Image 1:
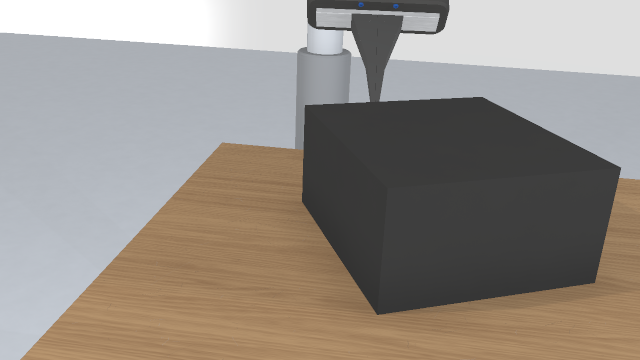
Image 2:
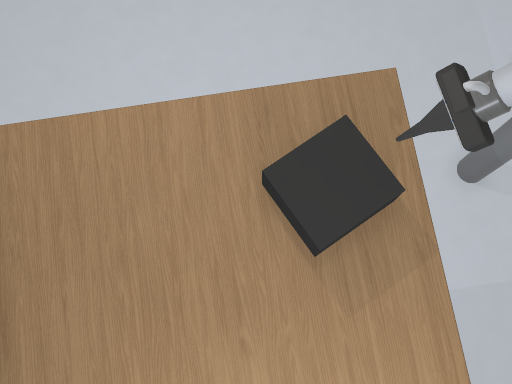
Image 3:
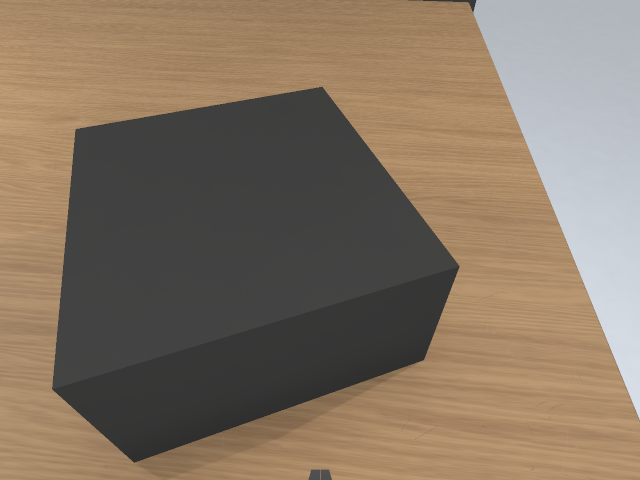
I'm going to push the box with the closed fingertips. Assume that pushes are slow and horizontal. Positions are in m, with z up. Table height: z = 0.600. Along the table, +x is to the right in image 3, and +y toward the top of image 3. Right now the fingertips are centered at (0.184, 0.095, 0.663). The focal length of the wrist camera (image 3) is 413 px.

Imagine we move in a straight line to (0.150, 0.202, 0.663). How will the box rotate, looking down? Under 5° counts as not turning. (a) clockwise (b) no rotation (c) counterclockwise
b
